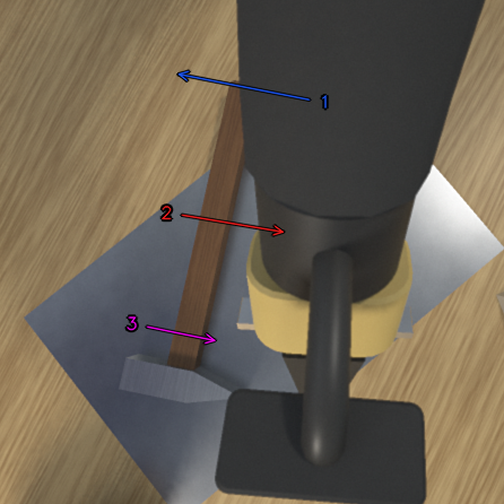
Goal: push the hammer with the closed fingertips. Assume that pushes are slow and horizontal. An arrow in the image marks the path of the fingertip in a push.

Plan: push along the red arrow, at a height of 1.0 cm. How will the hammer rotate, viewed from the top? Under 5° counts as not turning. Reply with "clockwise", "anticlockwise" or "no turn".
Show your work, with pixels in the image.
The push goes from (181, 215) to (282, 231).
In the image, it goes mostly right.
The center of mass is at (181, 357).
The push's line passes above the center of mass.
Pushing right, above the center of mass, turns it clockwise.
Answer: clockwise
